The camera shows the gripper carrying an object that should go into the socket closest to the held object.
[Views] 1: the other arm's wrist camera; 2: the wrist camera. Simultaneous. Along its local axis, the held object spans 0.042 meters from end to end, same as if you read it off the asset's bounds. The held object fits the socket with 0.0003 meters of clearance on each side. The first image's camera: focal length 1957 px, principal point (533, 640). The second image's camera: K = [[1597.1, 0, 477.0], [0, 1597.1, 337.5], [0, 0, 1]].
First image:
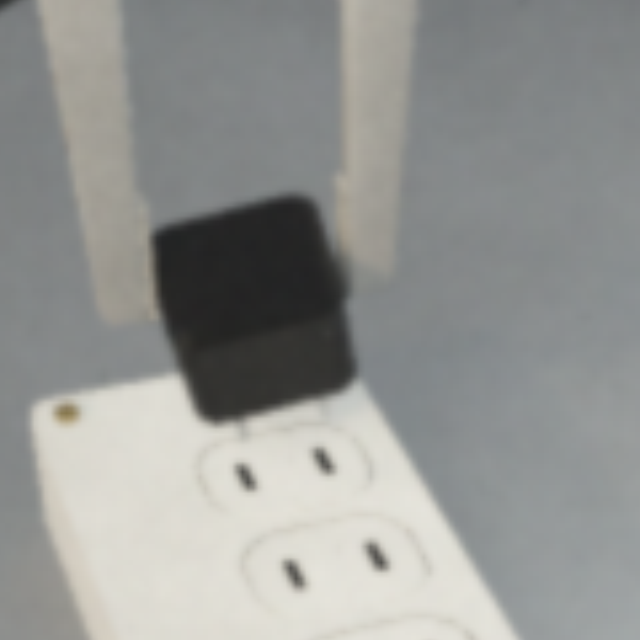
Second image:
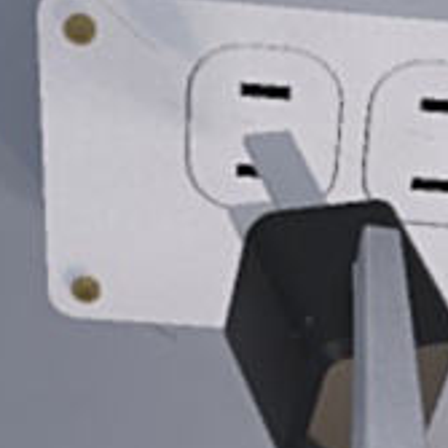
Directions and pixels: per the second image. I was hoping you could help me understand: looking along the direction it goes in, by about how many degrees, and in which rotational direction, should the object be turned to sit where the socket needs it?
6° counterclockwise

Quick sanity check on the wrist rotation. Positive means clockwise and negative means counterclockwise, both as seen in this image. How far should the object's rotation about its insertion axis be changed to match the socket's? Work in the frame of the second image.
-6°

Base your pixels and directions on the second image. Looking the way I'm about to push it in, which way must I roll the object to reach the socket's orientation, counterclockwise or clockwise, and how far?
Counterclockwise, 6°.

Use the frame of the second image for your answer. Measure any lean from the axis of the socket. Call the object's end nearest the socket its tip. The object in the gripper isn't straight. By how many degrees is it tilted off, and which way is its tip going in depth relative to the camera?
13°, tip toward the camera

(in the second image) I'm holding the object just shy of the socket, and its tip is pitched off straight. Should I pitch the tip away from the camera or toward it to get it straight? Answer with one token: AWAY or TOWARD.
AWAY

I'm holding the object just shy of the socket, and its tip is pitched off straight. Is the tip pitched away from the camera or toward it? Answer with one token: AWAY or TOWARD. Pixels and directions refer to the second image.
TOWARD

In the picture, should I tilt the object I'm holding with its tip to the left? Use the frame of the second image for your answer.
No

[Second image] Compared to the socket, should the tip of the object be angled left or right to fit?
Right.
